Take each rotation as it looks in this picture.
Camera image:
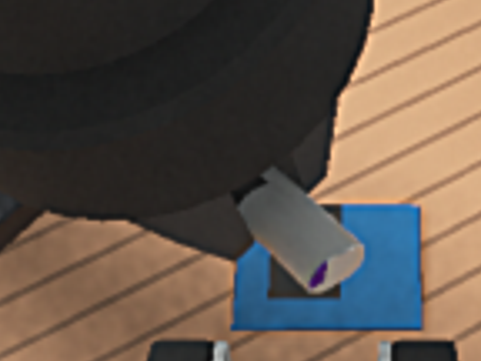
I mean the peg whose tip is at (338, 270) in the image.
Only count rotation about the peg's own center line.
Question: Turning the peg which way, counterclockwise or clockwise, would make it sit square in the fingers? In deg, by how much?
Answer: Counterclockwise, 27 degrees
